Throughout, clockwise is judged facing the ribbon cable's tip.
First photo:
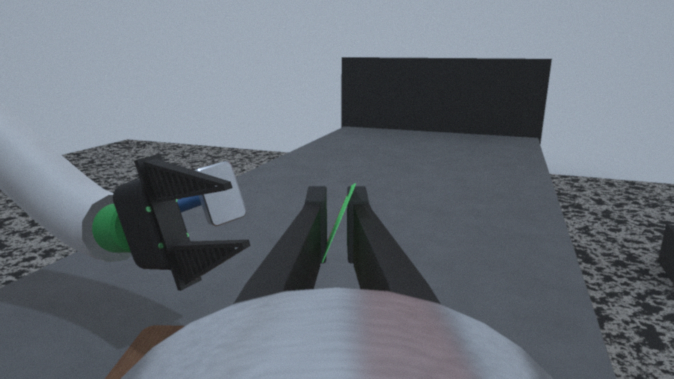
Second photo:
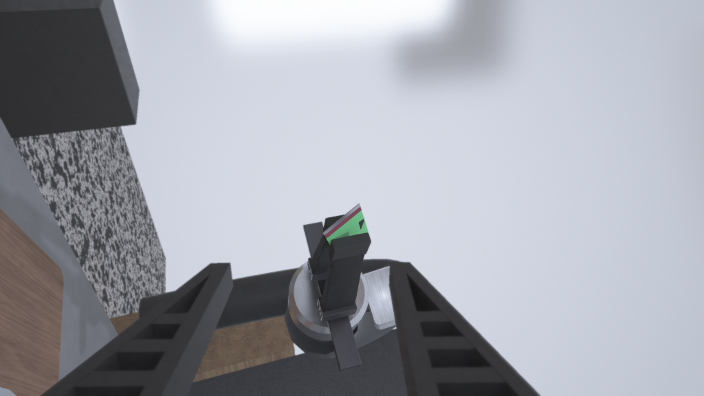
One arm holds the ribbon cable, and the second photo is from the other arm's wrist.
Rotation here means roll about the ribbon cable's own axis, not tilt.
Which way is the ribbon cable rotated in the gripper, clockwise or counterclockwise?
Counterclockwise

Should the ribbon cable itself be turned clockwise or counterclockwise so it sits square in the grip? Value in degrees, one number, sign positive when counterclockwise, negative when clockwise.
-23
